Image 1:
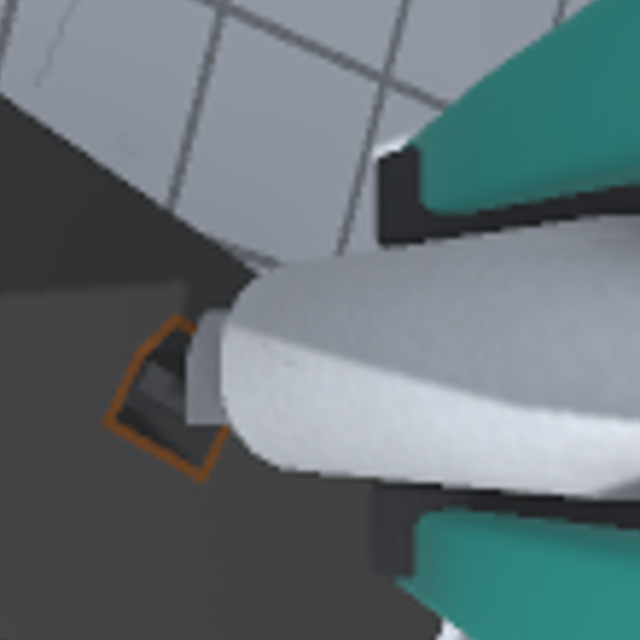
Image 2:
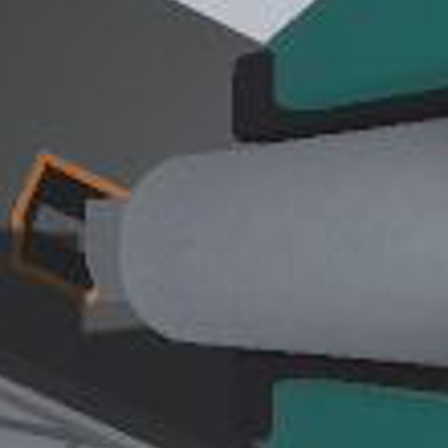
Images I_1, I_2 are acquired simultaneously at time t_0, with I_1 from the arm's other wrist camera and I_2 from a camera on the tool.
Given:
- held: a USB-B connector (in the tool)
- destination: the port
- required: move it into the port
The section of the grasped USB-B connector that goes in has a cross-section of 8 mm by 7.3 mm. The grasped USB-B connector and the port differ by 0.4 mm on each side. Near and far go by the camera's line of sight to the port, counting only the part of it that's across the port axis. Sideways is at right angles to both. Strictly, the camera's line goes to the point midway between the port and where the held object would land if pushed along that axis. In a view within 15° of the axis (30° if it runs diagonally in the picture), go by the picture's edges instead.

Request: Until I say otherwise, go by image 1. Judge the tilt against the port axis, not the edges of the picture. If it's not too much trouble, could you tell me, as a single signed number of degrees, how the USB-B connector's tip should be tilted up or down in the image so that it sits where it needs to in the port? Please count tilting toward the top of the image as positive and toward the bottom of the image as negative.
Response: +5°
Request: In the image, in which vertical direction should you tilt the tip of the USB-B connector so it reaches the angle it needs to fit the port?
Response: Up
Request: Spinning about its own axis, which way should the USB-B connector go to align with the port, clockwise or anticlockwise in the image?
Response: It should go clockwise.
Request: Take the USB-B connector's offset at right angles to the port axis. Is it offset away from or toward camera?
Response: Toward
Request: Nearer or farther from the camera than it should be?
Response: nearer
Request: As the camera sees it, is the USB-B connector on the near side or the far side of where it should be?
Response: the near side
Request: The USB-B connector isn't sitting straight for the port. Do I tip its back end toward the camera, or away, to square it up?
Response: Away
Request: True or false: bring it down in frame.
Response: True
